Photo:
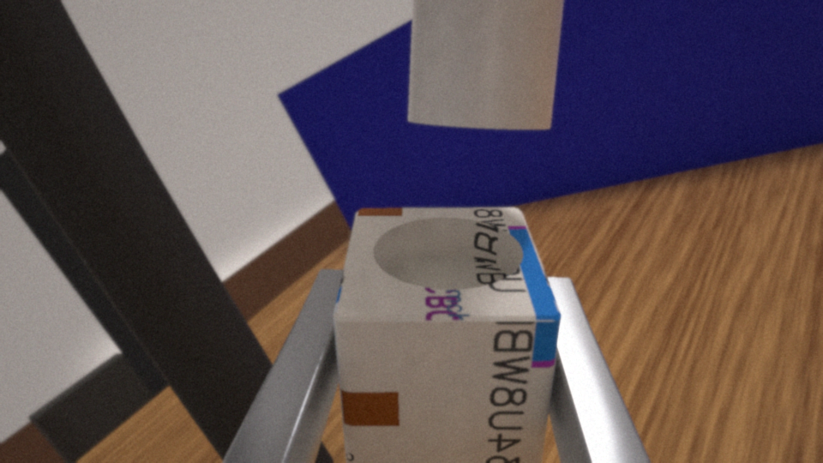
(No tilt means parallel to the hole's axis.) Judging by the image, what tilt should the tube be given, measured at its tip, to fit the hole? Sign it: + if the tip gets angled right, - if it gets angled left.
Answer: 2°
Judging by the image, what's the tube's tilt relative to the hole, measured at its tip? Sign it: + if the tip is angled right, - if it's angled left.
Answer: -2°
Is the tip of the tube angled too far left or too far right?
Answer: Too far left
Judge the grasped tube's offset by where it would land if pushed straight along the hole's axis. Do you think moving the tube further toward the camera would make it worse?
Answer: No
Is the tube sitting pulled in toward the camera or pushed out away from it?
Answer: Pushed out away from the camera, 22.2 mm.
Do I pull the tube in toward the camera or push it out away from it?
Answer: Pull it in toward the camera, 22.2 mm.
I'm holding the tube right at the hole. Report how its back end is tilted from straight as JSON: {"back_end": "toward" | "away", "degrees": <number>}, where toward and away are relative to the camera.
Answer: {"back_end": "away", "degrees": 13}
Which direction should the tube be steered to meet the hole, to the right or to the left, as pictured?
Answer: It should be steered to the left.
